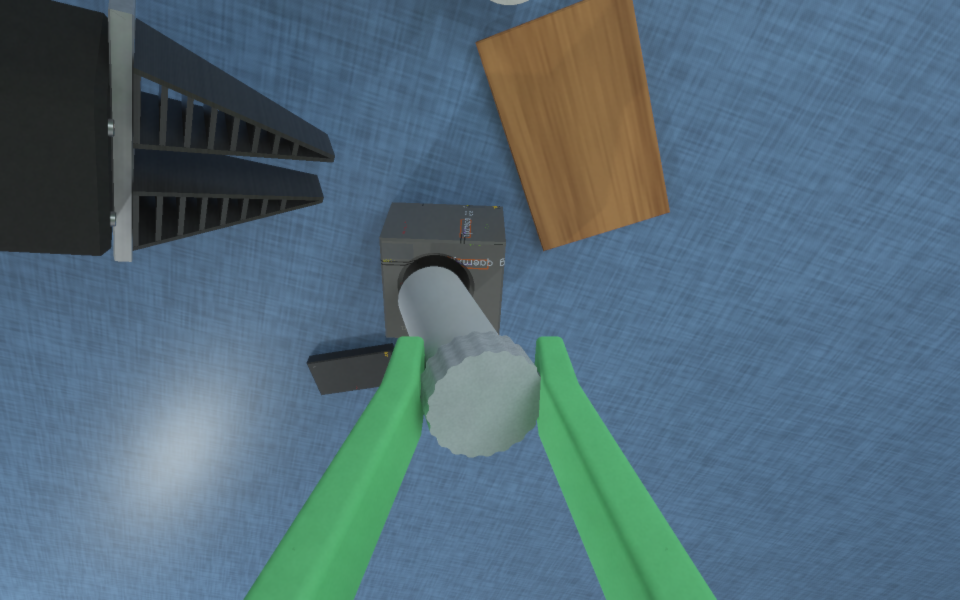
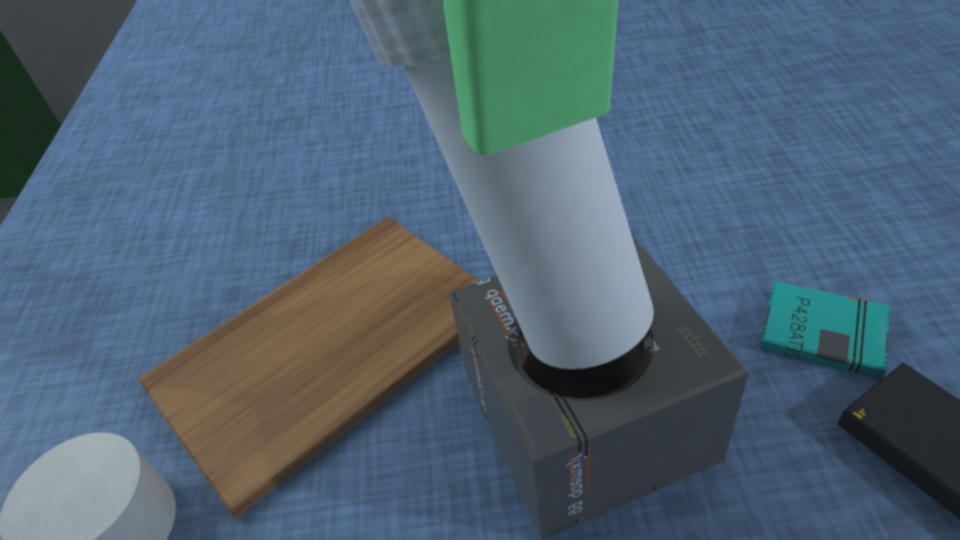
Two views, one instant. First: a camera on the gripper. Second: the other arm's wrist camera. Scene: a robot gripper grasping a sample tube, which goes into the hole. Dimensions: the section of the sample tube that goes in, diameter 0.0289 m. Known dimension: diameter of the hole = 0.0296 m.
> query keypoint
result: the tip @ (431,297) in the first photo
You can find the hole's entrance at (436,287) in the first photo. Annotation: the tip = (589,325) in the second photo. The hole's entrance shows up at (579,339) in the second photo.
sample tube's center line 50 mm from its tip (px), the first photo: (459,351)
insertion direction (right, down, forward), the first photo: [0.00, -0.54, 0.84]
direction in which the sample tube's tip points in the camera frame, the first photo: [-0.27, -0.38, 0.89]
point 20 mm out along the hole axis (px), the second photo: (578,280)
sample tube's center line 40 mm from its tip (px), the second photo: (533,174)
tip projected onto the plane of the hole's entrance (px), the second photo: (589,341)
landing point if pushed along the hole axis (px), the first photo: (432,290)
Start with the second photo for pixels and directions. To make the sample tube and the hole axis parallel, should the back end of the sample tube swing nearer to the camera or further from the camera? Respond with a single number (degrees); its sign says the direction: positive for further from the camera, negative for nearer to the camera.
-9
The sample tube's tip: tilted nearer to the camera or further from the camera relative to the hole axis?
nearer
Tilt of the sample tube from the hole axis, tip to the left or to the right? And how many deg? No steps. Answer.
right, 16°
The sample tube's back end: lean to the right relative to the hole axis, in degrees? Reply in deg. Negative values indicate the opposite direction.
-16
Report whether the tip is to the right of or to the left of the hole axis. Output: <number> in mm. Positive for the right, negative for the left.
2.3
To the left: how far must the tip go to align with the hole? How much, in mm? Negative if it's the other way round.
2.3
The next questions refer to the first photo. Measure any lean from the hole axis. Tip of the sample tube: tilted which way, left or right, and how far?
14° to the left
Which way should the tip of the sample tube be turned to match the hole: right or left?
Right
